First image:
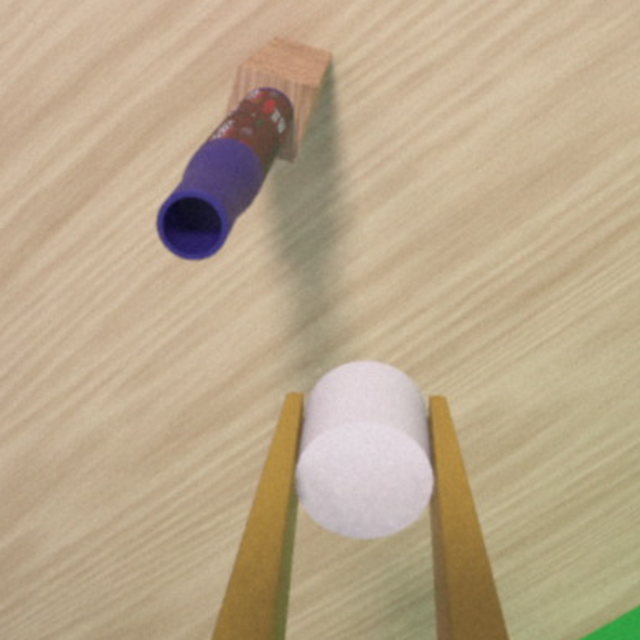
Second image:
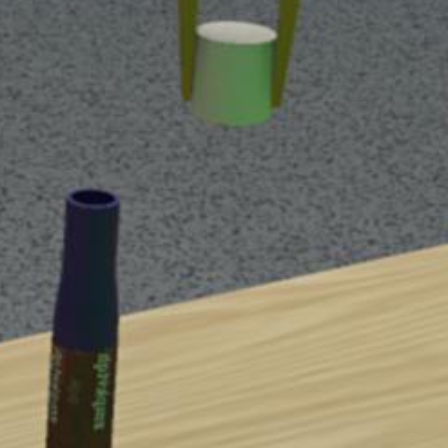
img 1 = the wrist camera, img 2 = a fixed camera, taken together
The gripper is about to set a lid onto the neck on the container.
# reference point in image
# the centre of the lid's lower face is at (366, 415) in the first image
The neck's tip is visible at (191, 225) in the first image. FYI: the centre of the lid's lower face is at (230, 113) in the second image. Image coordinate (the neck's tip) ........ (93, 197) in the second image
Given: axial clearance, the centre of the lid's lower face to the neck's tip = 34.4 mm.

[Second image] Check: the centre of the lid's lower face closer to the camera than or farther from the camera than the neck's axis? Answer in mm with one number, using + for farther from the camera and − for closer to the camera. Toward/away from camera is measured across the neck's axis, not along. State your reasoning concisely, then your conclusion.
The second image: leading end at (230, 113), neck at (93, 197)
The first image: leading end at (366, 415), neck at (191, 225)
Let g be the gap along the axis, d the offset away from the second image's camera, and s the offset to the right in the second image
s ≈ 34.0 mm
In the second image it looks 23.3 mm out along the axis: 0.93 g + 0.36 d - 0.01 s = 23.3
In the first image it looks 10.5 mm out along the axis: 0.36 g - 0.75 d - 0.56 s = 10.5
Solving: g = 34.3 mm, d = -22.9 mm
Answer: -22.9
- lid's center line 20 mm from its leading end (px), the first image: (364, 478)
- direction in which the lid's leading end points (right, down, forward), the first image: [0.01, -0.38, 0.93]
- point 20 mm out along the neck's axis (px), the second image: (97, 127)
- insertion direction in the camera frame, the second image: [-0.05, 0.95, 0.30]
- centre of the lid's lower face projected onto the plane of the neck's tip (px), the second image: (221, 239)
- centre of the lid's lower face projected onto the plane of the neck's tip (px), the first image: (368, 330)
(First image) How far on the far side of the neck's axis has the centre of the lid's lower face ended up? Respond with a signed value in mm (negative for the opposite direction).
11.3
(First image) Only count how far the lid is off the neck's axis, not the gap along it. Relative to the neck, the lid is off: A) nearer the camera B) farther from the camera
B
